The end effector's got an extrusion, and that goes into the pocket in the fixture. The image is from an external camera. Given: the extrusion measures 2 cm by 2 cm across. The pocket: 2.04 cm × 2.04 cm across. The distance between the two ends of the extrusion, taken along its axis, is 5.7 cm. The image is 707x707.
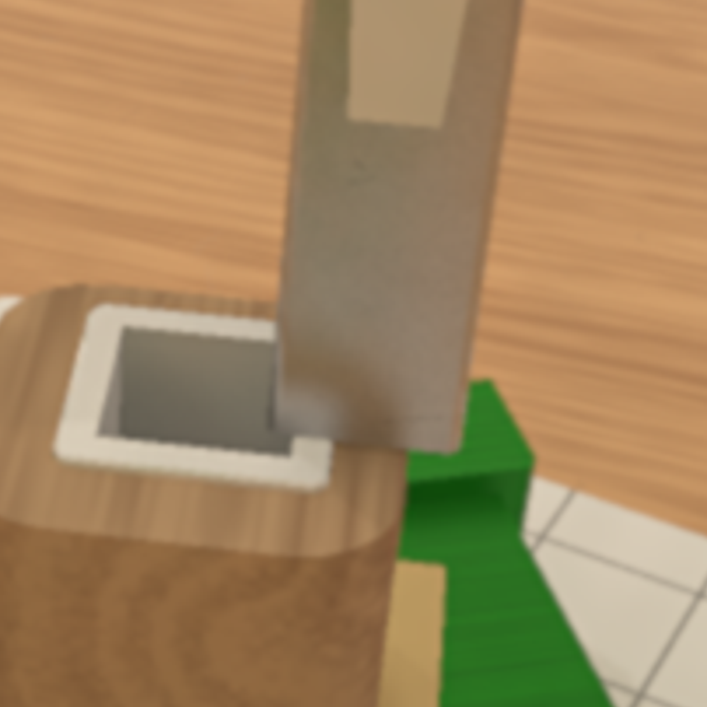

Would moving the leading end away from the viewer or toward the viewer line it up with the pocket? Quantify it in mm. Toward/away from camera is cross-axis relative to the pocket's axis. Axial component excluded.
toward, 2.7 mm

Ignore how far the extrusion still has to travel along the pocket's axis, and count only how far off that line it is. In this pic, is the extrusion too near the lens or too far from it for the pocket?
Too far

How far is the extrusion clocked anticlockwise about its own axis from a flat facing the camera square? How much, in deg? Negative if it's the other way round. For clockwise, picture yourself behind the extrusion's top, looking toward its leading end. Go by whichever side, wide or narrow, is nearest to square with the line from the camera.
0

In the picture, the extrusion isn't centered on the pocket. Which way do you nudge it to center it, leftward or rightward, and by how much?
Leftward, 17.3 mm

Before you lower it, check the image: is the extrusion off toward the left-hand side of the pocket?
No

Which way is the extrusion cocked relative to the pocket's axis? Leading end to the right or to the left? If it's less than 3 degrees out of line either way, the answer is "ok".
ok

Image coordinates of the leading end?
(367, 387)

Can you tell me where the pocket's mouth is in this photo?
(203, 389)

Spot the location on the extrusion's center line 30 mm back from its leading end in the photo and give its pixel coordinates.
(395, 144)

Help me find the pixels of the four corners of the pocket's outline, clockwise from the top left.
(122, 325), (306, 344), (290, 458), (95, 436)

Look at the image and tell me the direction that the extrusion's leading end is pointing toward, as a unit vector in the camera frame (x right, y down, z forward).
[-0.01, 0.79, 0.61]

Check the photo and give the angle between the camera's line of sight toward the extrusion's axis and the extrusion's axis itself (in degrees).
54 degrees

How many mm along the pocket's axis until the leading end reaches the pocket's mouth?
0.2 mm

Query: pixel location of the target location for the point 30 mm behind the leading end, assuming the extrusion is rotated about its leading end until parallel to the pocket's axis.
(395, 144)

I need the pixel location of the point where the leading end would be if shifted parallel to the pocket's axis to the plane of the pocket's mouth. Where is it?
(367, 388)
